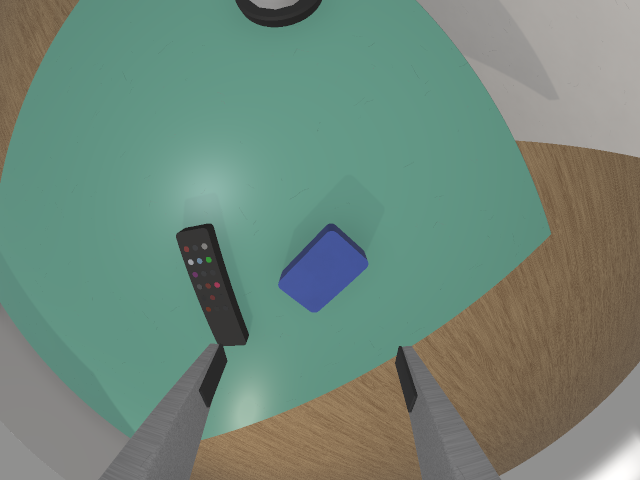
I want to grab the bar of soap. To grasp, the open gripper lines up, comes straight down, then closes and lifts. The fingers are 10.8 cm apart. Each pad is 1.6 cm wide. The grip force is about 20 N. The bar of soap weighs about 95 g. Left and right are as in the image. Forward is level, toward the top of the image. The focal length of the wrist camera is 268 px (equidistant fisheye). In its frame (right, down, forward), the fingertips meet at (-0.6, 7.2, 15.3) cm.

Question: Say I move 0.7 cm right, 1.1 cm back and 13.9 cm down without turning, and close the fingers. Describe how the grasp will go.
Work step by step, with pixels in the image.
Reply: Open fingertips: (272, 271) and (372, 271)
Their height above the table: 1.0 cm
Way in: clear.
The fingers overlap it by 1.5 cm from their tips.
Width at the pads: 8.7 cm
Once gripped, the pads press on it about 10° from head-on.
Weight: about 95 g
Center of mass: (322, 269), 0.5 cm horizontally from the middle of where it's gripped
The pads can hold that.
Answer: It's held firmly, and lifts cleanly.
